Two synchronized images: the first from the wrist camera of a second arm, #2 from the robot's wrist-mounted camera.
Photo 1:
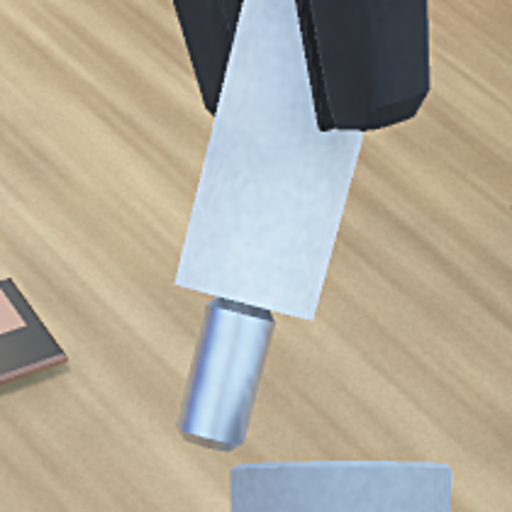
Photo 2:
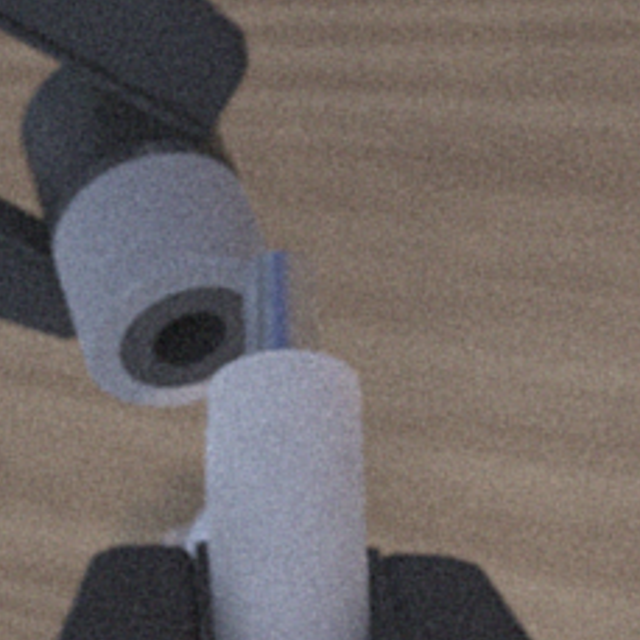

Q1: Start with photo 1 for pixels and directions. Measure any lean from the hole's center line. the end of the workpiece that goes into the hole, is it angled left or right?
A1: left

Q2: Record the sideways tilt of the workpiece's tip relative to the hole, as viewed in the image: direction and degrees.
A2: Left, 15°

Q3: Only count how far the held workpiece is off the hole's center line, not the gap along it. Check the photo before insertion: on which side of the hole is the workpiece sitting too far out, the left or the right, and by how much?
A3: The left, 10.2 mm

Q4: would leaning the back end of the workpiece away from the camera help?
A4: yes

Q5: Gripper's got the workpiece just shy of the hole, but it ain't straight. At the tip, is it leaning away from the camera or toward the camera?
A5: Away

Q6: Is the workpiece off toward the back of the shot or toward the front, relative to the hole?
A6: Toward the back

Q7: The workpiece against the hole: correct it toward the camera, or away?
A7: toward the camera
